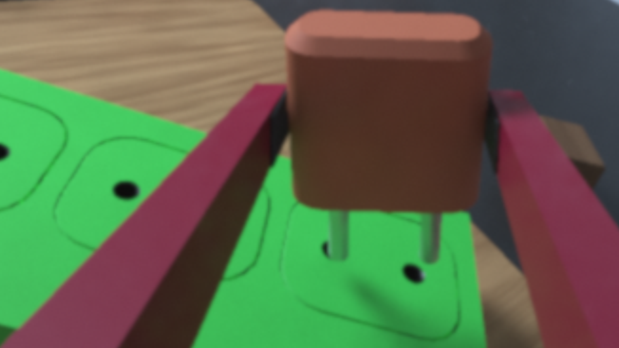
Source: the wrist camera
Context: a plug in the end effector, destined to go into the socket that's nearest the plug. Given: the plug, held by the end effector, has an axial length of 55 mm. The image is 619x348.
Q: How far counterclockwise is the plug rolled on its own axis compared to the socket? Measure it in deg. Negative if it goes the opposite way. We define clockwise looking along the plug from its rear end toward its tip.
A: -1
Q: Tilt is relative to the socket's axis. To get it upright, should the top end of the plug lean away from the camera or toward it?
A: away
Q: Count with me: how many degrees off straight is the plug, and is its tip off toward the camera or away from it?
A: 7 degrees, away from the camera.
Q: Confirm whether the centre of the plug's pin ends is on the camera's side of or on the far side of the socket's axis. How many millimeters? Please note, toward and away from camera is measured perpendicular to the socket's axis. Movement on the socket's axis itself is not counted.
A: Camera's side, 4.7 mm
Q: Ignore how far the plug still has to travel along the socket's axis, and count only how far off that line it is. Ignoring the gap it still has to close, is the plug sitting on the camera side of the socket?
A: Yes
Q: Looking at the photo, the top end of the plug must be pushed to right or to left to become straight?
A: right
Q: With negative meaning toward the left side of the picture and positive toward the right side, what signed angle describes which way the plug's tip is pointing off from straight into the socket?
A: +19°
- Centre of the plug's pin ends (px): (384, 256)
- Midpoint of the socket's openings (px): (373, 261)
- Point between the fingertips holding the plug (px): (388, 107)
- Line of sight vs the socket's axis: 47°
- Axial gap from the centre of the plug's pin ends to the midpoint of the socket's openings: 7.0 mm
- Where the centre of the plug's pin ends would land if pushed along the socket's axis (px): (372, 279)
